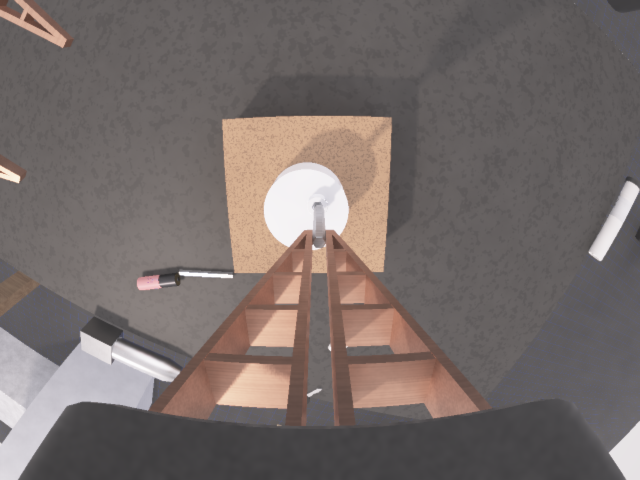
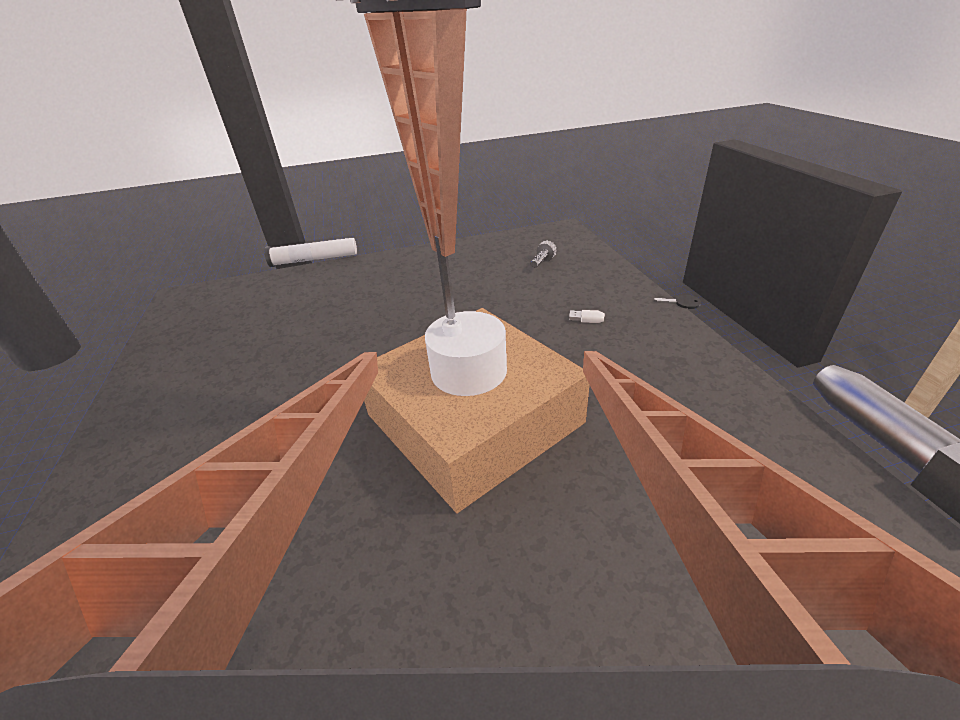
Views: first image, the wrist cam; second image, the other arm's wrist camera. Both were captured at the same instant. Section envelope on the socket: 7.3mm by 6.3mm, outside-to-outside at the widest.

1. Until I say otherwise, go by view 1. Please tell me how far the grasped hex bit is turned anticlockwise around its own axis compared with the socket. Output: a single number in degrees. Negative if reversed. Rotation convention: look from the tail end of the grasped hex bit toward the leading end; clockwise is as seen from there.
0

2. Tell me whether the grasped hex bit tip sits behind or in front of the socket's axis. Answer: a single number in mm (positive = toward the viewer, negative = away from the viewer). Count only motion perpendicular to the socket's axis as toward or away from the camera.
-0.7

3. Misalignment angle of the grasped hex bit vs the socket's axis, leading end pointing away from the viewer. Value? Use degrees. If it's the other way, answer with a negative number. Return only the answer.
1

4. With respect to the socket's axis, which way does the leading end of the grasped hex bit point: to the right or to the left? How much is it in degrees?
1° right
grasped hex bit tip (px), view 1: x=319, y=209
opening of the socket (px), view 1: x=317, y=206
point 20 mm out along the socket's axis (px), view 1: x=317, y=215
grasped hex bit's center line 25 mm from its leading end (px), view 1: x=319, y=220
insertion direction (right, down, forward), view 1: [-0.02, -0.35, 0.94]
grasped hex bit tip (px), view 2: x=450, y=317
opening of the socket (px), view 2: x=451, y=322
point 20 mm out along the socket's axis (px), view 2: x=448, y=297
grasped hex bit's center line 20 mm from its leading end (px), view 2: x=447, y=292
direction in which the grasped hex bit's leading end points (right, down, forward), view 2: [0.07, 0.78, 0.62]
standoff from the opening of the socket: 3.4 mm
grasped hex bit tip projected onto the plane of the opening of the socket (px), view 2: x=451, y=321
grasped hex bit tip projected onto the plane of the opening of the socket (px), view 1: x=318, y=207
